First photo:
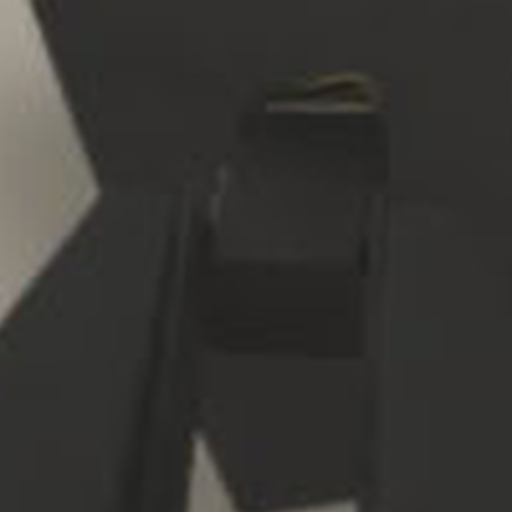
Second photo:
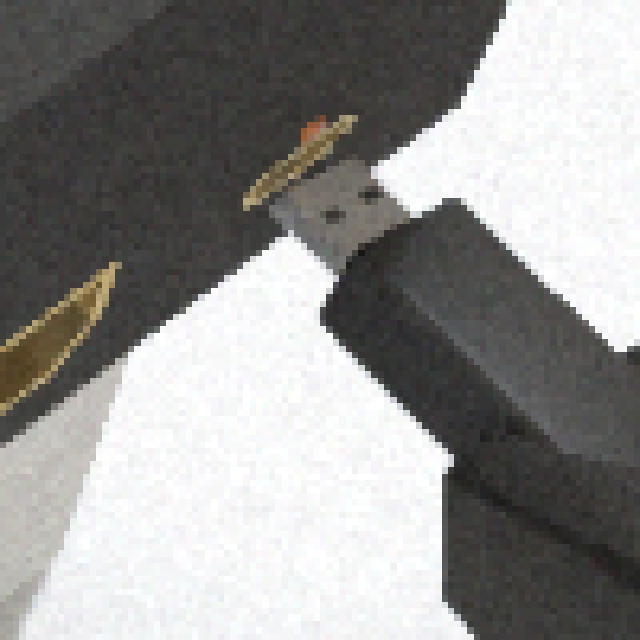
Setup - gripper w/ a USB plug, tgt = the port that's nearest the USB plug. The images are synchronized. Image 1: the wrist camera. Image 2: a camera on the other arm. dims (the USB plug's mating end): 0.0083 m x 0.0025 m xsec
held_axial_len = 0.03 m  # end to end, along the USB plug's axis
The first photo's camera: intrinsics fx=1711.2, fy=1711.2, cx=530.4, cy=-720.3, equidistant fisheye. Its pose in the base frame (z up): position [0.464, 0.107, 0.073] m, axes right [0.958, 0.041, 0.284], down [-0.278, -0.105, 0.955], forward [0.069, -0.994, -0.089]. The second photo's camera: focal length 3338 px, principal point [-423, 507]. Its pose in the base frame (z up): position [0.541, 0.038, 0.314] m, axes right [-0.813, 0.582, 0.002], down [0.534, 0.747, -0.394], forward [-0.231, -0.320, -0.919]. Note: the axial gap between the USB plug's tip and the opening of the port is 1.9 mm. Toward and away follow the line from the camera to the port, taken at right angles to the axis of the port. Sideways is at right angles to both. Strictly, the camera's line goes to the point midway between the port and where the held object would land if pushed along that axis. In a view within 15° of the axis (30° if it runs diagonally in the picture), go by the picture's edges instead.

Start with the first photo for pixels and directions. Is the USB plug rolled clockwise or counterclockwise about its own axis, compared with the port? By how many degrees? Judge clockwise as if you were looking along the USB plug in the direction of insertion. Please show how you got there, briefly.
Across its tip, its midline runs from [269, 113] to [374, 116]
Matched to the port, that would run from [272, 126] to [372, 103]
So it's rolled about 16° clockwise
=> Clockwise, 16 degrees
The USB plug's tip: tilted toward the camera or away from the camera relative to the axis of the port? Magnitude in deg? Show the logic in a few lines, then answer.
If it were straight, the USB plug would be seen about 24° from end-on
It's seen about 26° from end-on
Its rear end leans 26 - 24 = 2° away from the camera, so its tip points toward the camera
=> Toward, 2 degrees
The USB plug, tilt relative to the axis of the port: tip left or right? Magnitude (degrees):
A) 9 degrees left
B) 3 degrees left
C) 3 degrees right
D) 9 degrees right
B
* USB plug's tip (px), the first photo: [321, 115]
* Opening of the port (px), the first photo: [315, 105]
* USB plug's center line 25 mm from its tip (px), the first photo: [291, 273]
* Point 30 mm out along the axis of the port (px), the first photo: [258, 278]
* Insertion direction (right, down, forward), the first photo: [0.00, 0.09, 1.00]
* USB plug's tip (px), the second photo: [311, 183]
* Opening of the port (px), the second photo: [299, 160]
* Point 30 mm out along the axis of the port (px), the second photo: [620, 485]
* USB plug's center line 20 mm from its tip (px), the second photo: [523, 394]
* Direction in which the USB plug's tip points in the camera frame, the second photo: [-0.60, -0.71, 0.37]
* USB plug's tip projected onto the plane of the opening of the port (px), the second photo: [292, 164]
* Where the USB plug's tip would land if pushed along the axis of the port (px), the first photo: [324, 106]
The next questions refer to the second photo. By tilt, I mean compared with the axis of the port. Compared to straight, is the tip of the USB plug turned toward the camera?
No
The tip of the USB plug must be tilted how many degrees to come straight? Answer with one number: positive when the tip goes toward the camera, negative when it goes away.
+3°
